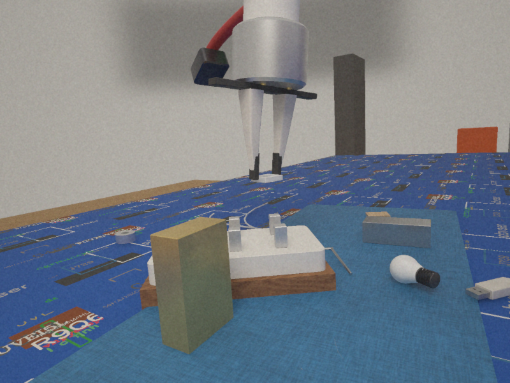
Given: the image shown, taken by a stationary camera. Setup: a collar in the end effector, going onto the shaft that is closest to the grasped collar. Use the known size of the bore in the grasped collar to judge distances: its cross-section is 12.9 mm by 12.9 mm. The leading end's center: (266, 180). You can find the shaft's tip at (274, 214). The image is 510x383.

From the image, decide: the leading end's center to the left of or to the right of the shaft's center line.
Left
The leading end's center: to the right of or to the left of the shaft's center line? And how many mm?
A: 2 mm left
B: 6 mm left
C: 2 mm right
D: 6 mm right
B
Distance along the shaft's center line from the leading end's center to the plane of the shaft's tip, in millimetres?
36 mm
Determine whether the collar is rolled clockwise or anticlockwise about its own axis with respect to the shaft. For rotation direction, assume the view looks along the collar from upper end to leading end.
Anticlockwise
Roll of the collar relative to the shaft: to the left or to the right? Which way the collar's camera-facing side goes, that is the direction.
Right
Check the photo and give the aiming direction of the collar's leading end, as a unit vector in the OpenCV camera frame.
[0.06, 0.98, 0.16]
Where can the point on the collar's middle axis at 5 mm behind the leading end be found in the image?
(266, 176)
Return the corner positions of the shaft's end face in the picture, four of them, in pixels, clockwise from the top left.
(269, 214), (278, 213), (279, 215), (270, 216)
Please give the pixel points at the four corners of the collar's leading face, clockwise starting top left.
(250, 181), (268, 178), (283, 180), (265, 183)
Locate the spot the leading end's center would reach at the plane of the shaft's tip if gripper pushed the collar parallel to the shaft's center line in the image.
(268, 214)
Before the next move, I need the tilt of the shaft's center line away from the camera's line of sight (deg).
77 degrees
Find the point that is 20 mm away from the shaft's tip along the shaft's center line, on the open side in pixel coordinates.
(273, 196)
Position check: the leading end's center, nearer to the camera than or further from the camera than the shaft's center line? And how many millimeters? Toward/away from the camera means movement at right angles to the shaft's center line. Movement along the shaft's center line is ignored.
Can't tell exactly from this view: somewhere between 2 mm nearer and 17 mm further. I'd look again from closer, or from another side.
